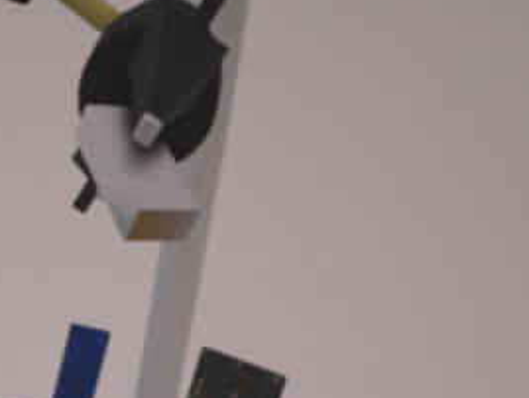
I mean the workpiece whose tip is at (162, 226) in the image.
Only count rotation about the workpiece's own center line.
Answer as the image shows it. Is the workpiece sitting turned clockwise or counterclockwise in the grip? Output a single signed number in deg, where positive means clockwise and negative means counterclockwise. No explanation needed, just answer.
-13
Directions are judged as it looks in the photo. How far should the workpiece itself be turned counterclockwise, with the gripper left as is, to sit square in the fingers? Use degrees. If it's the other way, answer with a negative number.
-13
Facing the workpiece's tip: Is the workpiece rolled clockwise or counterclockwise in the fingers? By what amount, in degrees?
13° counterclockwise
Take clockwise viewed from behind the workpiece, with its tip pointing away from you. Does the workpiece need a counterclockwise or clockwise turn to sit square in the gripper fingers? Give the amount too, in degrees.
13° counterclockwise
